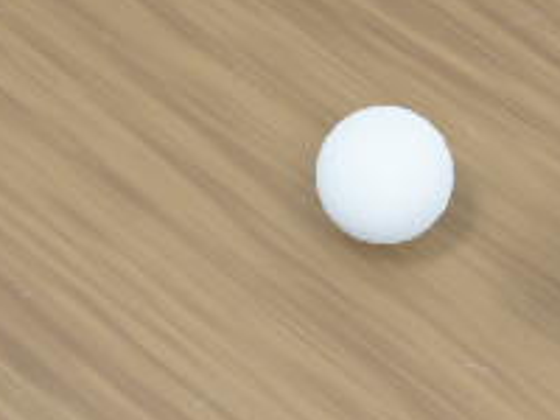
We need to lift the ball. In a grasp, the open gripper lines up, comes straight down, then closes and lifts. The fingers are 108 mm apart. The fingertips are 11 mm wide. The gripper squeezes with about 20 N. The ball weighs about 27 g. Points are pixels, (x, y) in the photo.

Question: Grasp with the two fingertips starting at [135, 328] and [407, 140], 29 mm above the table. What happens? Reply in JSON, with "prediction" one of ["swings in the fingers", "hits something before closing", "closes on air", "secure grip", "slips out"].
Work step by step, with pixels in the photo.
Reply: Way in: a finger hits the ball at [409, 120].
Answer: {"prediction": "hits something before closing"}
